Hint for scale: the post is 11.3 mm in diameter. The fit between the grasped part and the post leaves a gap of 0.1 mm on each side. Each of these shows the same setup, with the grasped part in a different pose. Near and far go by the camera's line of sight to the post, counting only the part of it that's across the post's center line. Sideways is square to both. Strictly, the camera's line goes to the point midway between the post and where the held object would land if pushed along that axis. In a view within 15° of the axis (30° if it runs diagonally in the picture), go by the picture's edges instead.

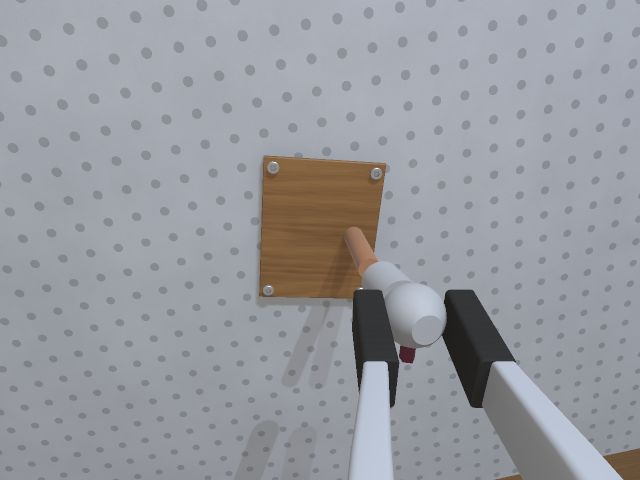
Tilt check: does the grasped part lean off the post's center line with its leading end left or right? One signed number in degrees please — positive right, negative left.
-8
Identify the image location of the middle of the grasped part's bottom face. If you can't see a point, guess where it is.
(380, 280)
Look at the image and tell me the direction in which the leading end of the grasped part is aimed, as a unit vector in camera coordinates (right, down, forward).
[-0.21, -0.28, 0.94]

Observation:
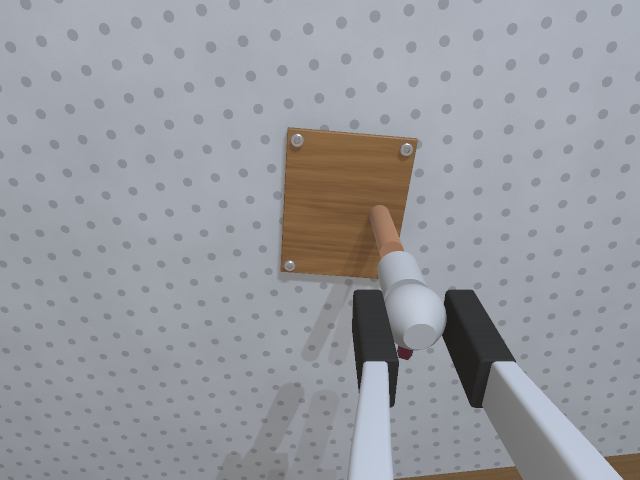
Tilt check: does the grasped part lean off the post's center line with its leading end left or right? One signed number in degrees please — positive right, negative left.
0
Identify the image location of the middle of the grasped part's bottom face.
(397, 268)
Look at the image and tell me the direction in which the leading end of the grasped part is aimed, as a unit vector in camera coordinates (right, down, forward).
[0.00, -0.44, 0.90]

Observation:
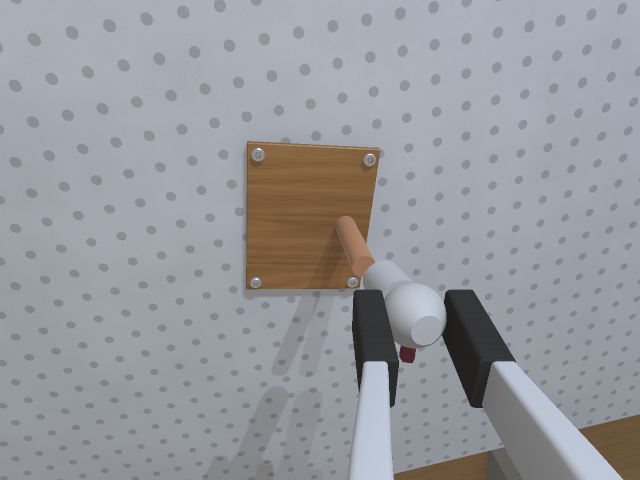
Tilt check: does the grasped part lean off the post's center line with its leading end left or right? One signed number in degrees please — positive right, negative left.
-7
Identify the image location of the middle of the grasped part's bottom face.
(382, 279)
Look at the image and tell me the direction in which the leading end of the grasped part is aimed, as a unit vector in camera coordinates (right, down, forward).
[-0.19, -0.29, 0.94]

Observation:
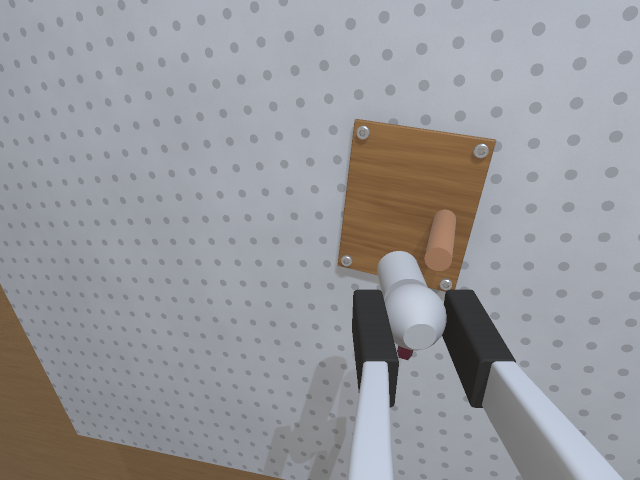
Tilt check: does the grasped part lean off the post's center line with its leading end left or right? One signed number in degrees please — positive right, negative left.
-19
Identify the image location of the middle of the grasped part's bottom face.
(397, 268)
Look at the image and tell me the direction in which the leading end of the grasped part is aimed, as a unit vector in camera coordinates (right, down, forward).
[0.00, -0.44, 0.90]
